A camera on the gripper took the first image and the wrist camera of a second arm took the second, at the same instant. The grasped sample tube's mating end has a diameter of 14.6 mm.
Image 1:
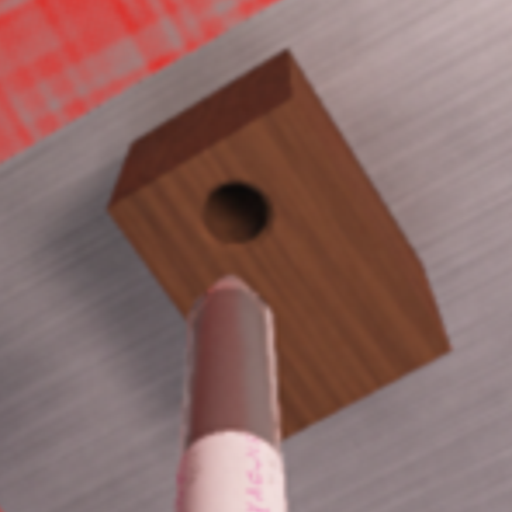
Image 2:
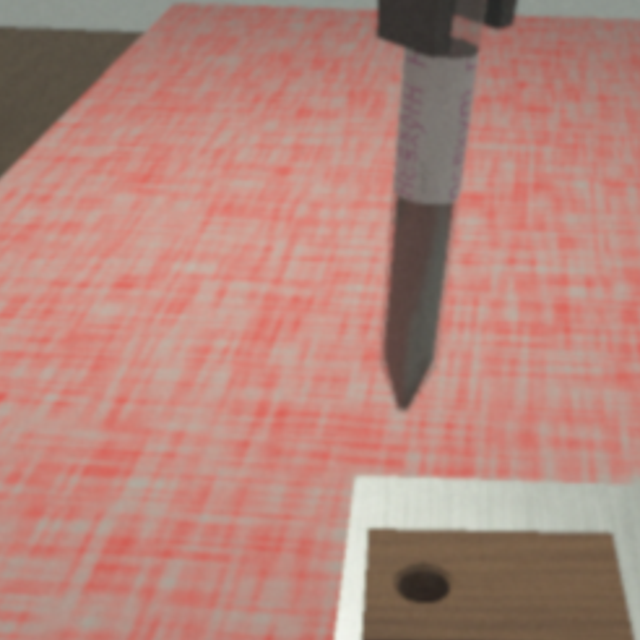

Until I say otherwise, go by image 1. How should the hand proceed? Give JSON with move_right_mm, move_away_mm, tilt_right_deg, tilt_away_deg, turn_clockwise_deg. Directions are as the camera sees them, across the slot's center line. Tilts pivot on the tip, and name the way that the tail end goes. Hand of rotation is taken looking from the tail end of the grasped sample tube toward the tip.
{"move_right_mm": 0.2, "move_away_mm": 8.3, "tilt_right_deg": -2, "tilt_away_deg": -5, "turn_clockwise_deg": 0}

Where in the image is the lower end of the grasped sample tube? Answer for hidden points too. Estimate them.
(229, 283)

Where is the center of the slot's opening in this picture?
(235, 216)

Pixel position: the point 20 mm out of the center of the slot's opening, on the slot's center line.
(232, 253)

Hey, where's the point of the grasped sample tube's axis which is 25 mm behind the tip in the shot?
(230, 365)

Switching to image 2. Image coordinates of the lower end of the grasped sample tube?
(402, 409)

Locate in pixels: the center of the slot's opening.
(423, 583)

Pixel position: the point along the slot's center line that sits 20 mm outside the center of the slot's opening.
(426, 524)

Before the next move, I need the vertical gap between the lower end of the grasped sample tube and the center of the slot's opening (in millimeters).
51

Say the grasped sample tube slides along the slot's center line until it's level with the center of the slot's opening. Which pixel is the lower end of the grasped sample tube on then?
(400, 572)

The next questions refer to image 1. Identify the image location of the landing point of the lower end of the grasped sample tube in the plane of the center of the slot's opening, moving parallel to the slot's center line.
(236, 182)
